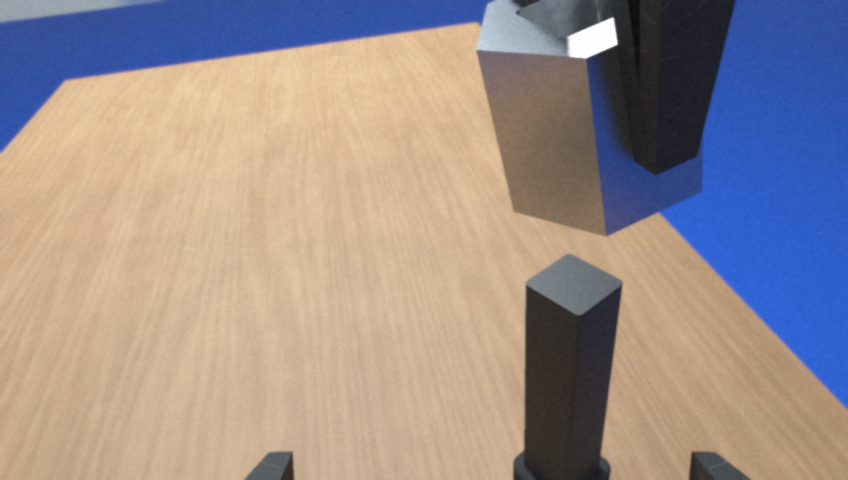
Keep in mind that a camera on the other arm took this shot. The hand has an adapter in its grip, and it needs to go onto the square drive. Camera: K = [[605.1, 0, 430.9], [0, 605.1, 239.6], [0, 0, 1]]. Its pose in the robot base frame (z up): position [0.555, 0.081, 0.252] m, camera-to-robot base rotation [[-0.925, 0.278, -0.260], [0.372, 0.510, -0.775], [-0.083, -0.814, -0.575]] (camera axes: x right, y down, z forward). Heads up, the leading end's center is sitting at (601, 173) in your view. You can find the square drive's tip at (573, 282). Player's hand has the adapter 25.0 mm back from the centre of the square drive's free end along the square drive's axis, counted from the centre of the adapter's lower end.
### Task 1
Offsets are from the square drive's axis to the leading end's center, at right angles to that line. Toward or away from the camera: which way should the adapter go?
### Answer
Away from the camera
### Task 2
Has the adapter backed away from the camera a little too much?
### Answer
No
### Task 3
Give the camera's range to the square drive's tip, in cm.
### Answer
11.2 cm
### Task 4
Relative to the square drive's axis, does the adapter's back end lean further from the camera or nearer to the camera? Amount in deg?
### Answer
7° nearer
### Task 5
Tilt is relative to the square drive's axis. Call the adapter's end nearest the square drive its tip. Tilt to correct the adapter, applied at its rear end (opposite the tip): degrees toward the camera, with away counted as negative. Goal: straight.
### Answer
-7°
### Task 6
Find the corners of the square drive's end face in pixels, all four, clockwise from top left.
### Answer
(523, 282), (568, 252), (625, 281), (579, 316)
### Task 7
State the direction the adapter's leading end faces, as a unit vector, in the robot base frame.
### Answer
[-0.20, 0.00, -0.98]
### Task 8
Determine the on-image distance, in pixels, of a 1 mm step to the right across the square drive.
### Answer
5.7
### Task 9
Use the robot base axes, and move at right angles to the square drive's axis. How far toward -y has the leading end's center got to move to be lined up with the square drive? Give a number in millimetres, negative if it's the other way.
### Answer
+5.3
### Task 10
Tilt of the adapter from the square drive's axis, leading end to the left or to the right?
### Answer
right
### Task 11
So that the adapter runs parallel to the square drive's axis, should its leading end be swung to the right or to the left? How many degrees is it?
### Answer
9° left
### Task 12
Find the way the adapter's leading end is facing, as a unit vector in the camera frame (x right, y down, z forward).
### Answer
[0.26, 0.74, 0.61]
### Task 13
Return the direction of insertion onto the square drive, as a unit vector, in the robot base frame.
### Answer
[0.00, 0.00, -1.00]
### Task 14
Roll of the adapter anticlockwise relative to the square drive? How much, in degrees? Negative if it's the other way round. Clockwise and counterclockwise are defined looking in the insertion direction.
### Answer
-21
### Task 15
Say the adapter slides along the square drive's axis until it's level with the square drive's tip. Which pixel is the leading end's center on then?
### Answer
(590, 300)
